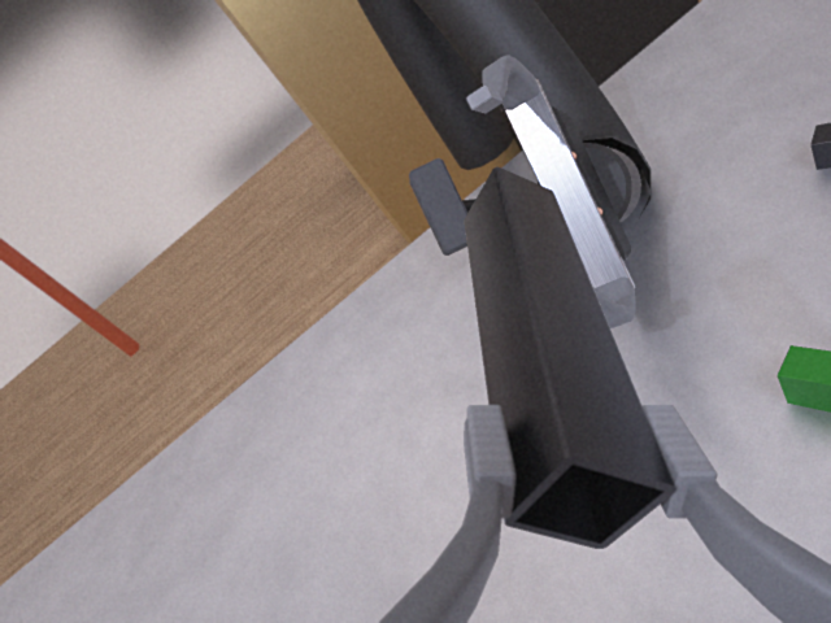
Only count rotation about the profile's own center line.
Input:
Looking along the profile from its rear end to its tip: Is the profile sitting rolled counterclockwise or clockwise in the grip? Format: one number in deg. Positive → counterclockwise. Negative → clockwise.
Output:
-24
